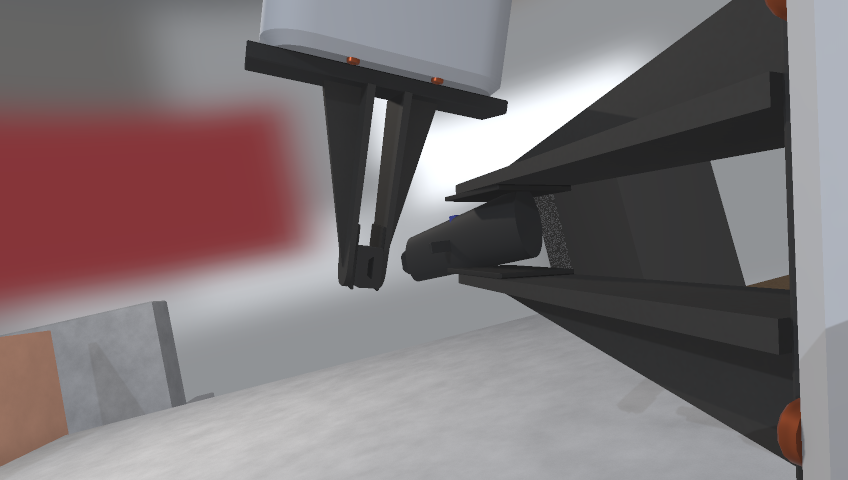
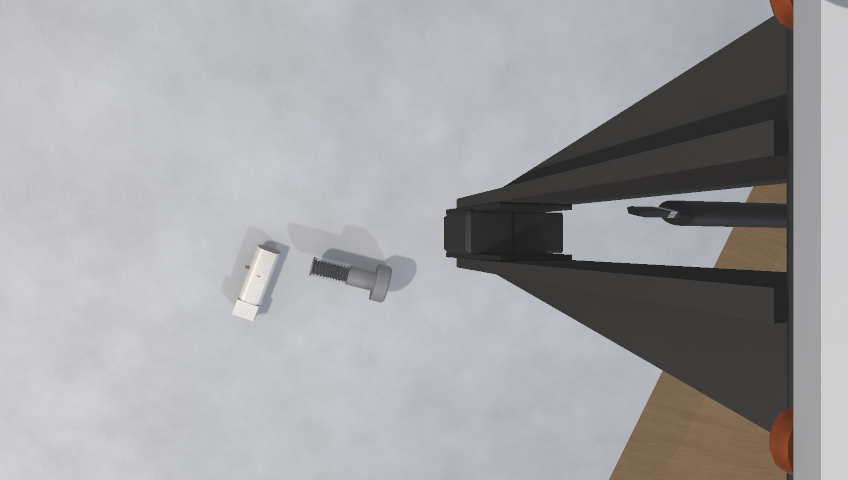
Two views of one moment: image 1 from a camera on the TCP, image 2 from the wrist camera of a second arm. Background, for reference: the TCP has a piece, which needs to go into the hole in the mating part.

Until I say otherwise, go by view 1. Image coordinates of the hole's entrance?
(370, 267)
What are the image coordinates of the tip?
(403, 263)
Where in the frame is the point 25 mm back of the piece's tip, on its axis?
(430, 254)
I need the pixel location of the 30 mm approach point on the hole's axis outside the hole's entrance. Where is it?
(394, 275)
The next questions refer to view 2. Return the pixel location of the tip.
(633, 211)
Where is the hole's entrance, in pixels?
(544, 233)
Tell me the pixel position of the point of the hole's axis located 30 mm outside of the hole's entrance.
(643, 233)
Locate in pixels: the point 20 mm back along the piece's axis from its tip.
(706, 213)
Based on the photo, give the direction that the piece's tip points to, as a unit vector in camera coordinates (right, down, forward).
[-0.99, -0.02, -0.10]
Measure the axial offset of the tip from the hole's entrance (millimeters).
23.2 mm
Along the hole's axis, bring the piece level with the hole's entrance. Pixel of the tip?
(553, 210)
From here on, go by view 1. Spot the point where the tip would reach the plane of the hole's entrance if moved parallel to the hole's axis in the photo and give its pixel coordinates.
(384, 258)
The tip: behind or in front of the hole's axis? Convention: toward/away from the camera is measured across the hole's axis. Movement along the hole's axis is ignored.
behind
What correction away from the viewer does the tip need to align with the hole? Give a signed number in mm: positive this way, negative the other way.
-4.6
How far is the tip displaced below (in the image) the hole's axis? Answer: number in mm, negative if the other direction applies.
-5.3
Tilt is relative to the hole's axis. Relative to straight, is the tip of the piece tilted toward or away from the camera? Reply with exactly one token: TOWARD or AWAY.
AWAY
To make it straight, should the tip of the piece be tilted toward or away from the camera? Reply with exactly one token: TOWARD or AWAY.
TOWARD
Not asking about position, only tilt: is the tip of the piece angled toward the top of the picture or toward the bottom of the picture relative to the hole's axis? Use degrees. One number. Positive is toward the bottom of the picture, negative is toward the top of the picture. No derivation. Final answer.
+11
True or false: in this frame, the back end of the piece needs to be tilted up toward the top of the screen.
False
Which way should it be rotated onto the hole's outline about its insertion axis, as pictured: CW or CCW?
CW
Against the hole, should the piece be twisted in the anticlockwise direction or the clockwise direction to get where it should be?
clockwise
